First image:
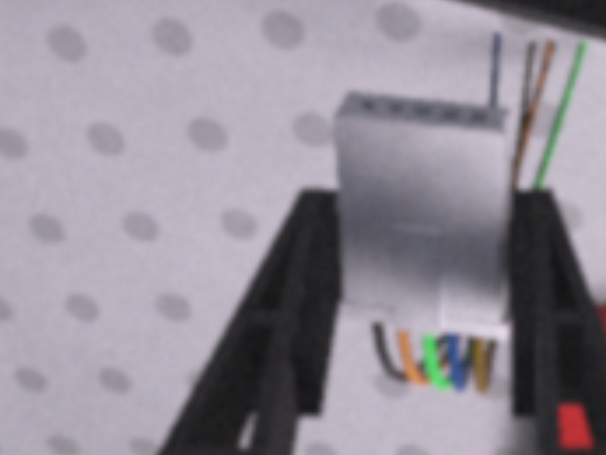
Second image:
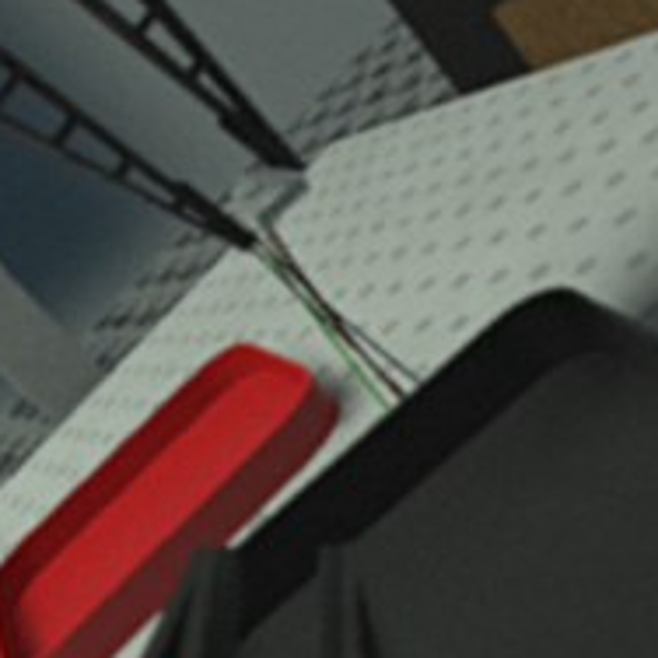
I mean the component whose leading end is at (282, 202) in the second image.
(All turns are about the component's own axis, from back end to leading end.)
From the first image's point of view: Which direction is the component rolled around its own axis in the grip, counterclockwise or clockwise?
clockwise

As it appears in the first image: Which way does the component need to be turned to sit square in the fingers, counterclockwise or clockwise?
counterclockwise
